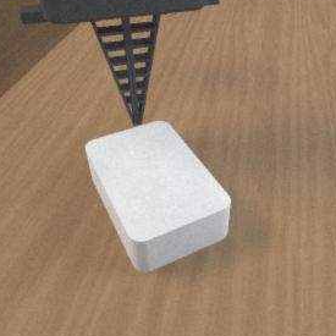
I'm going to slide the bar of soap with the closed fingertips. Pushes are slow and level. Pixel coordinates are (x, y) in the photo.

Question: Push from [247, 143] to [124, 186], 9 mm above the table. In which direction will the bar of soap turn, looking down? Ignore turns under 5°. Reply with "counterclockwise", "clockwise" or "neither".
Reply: counterclockwise

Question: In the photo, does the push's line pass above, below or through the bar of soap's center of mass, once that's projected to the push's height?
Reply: Above it
